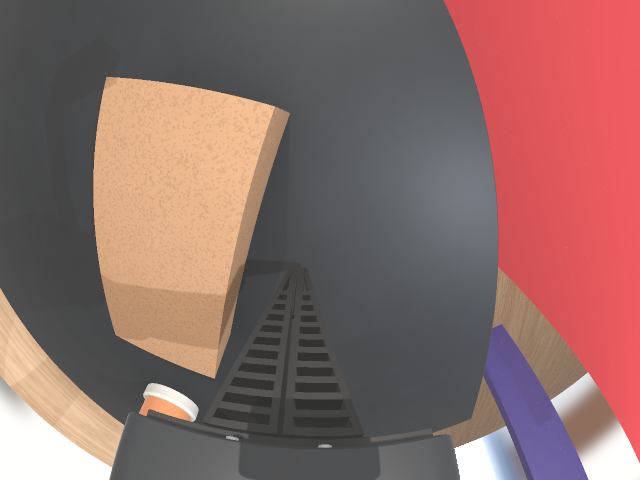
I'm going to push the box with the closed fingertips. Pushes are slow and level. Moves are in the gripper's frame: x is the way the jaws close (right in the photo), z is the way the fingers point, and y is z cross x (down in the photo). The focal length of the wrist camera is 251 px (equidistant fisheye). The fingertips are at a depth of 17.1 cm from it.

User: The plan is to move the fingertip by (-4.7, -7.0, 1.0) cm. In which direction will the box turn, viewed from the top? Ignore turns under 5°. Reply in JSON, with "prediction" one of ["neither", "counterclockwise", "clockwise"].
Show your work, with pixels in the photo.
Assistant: The push goes from (298, 270) to (220, 167).
In the photo, it goes mostly up.
The center of mass is at (172, 244). Projected to the push's height, it's at (185, 232).
The push's line passes right of the center of mass.
Pushing up, right of the center of mass, turns it counterclockwise.
Answer: {"prediction": "counterclockwise"}
